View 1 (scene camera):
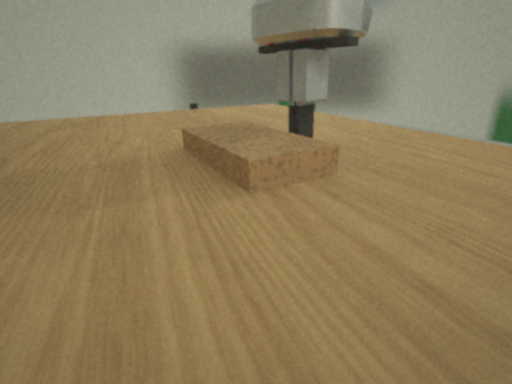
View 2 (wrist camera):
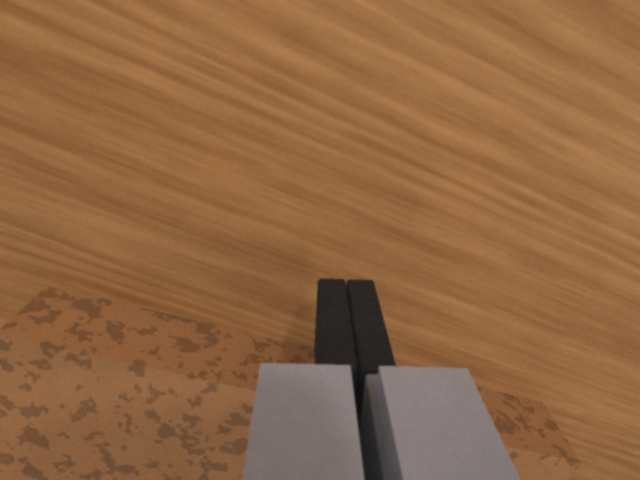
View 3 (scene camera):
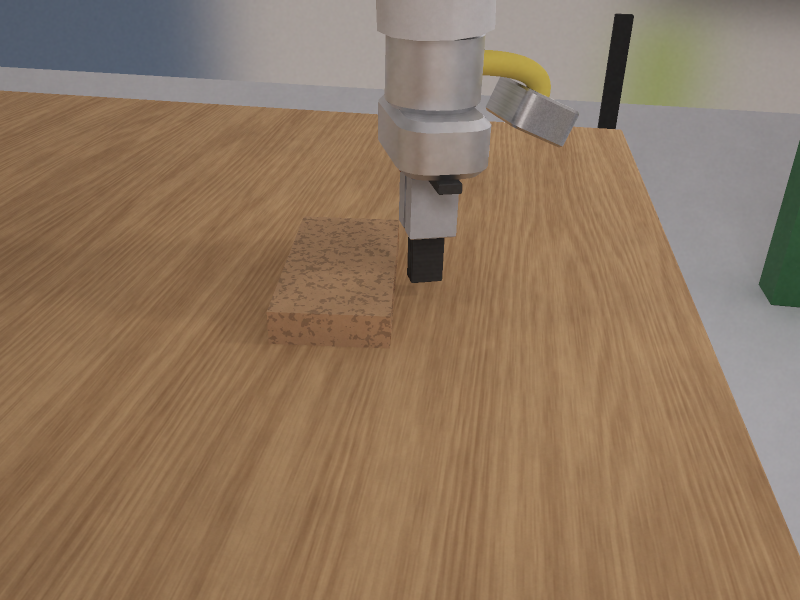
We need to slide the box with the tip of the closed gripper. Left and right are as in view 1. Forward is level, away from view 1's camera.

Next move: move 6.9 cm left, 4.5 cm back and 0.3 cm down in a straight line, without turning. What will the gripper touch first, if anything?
The box
